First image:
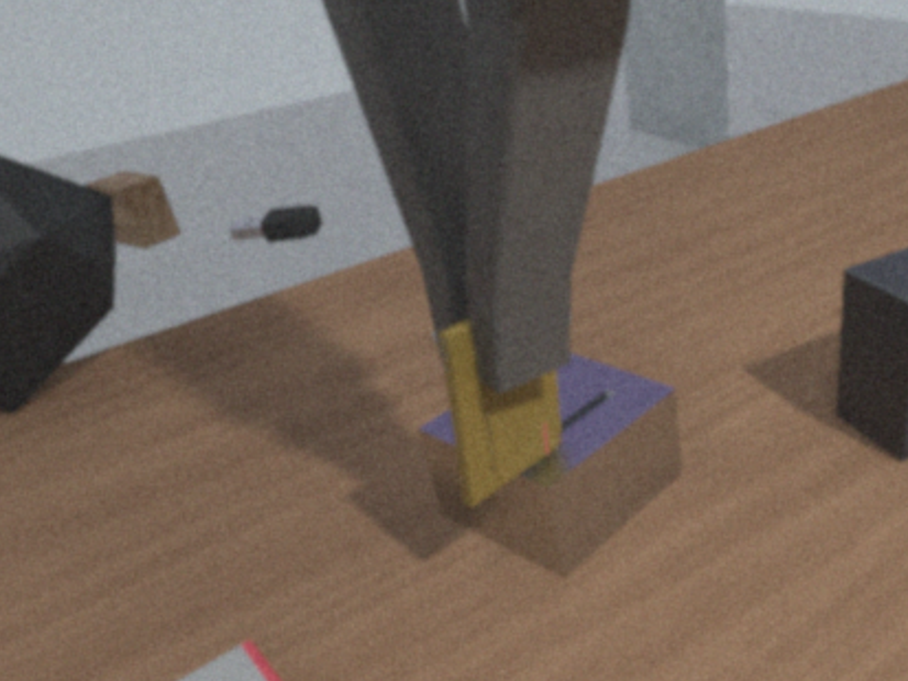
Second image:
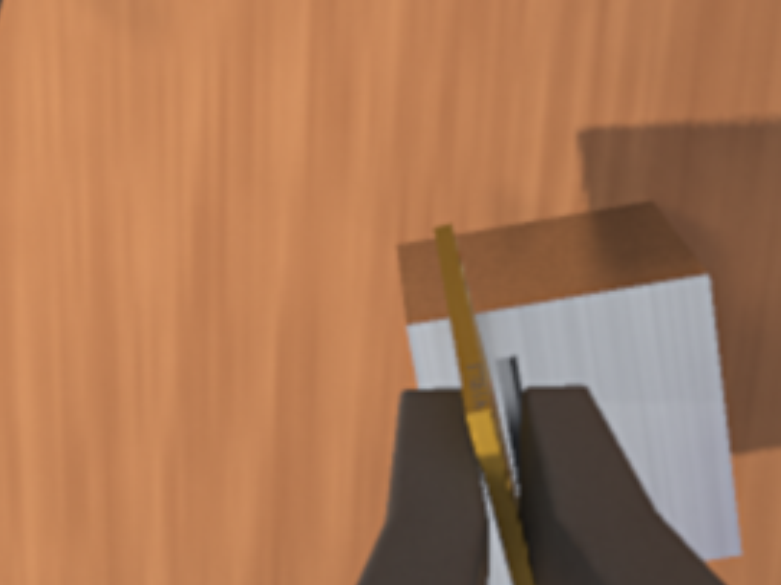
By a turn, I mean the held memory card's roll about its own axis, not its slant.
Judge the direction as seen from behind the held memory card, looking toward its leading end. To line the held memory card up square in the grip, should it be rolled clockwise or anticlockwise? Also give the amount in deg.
Clockwise, 13°

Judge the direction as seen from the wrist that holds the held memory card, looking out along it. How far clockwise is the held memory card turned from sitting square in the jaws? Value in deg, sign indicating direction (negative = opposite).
-13

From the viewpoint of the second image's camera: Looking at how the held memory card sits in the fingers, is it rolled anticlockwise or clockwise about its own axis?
Anticlockwise
